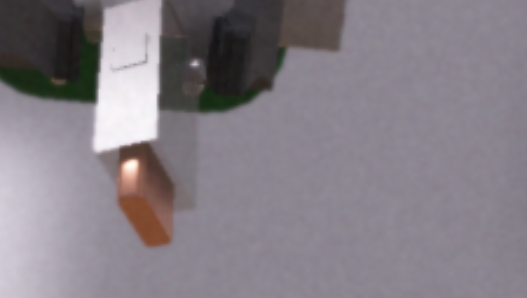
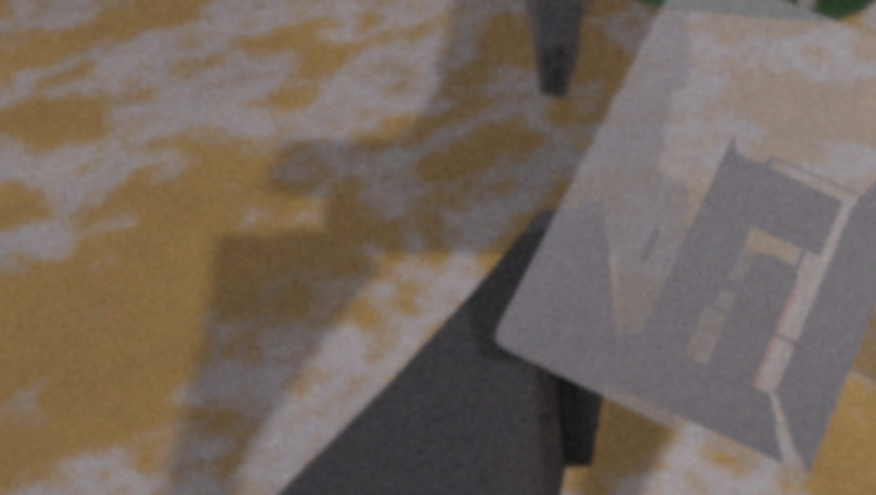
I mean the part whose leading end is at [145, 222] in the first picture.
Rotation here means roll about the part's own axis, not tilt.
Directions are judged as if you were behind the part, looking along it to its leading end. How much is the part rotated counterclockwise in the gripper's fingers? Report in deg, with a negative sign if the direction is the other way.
-27

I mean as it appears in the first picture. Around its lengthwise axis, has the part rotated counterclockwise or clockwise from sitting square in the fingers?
Counterclockwise
